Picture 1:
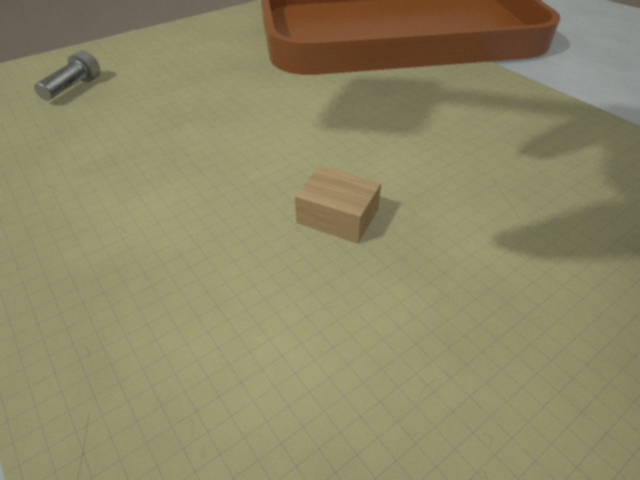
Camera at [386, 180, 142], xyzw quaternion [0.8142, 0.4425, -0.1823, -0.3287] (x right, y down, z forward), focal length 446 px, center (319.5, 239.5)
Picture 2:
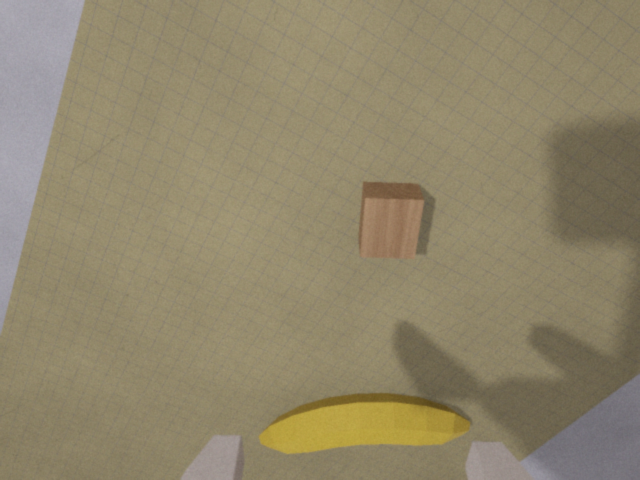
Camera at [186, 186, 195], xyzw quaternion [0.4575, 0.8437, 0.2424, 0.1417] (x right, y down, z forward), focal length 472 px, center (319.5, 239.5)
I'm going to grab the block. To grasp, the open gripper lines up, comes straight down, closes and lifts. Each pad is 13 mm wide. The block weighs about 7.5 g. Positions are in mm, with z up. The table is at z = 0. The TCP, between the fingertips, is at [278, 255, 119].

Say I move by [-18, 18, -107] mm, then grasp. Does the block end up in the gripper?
Yes
